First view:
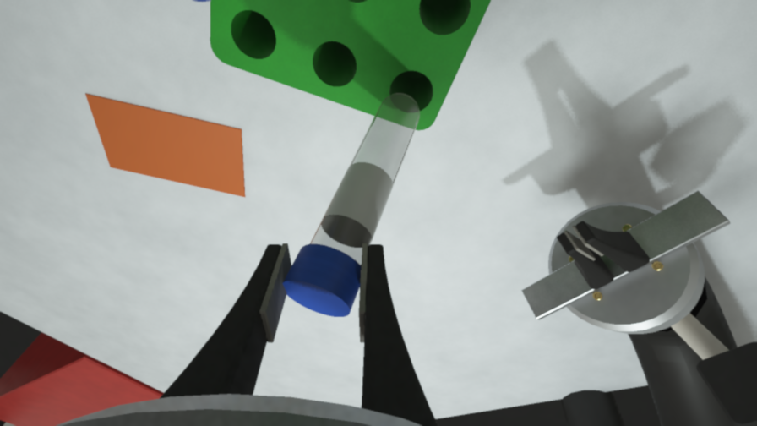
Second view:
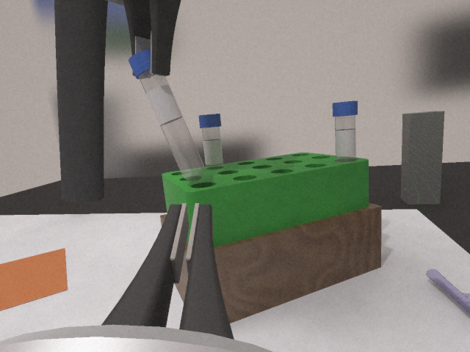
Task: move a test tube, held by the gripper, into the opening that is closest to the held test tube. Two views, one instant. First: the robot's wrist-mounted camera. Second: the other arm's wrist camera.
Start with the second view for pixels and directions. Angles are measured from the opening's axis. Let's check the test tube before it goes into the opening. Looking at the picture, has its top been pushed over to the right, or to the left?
Left
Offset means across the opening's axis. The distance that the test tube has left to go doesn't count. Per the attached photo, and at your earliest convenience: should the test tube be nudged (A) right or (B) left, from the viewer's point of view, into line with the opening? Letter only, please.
A
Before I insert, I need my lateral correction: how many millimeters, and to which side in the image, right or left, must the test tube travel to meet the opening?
3.6 mm, right
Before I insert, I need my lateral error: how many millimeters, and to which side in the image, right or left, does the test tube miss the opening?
3.6 mm, left
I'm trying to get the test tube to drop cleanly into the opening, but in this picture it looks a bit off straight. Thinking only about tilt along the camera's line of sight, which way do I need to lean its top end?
Toward the camera
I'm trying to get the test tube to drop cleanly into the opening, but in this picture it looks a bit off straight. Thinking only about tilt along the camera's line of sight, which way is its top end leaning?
Away from the camera
